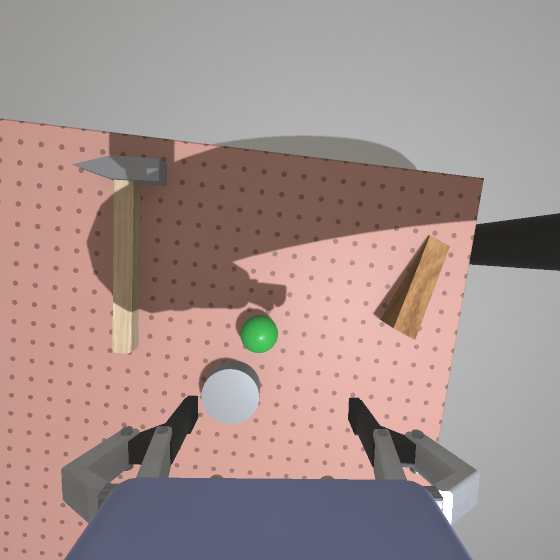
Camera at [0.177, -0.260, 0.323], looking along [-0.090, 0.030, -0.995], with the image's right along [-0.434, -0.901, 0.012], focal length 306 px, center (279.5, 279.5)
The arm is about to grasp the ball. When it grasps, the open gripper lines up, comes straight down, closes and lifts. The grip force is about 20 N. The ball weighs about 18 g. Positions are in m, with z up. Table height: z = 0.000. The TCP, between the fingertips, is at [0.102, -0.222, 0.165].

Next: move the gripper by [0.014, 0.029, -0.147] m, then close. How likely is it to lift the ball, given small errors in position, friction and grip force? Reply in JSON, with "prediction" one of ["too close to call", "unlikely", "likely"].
{"prediction": "likely"}

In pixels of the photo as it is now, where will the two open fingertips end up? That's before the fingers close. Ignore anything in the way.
[203, 334] and [283, 335]

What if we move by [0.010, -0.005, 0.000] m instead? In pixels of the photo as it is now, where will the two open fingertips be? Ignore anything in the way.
[197, 386] and [348, 388]

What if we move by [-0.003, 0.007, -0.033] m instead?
[202, 389] and [327, 391]

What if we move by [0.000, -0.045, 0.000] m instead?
[273, 371] and [423, 373]

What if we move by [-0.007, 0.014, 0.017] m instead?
[170, 448] and [335, 450]

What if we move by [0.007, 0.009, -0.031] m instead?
[192, 378] and [319, 380]

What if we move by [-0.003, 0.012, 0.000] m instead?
[181, 421] and [330, 422]

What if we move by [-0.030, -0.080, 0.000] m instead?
[355, 391] and [504, 393]

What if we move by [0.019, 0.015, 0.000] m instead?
[157, 387] and [308, 389]
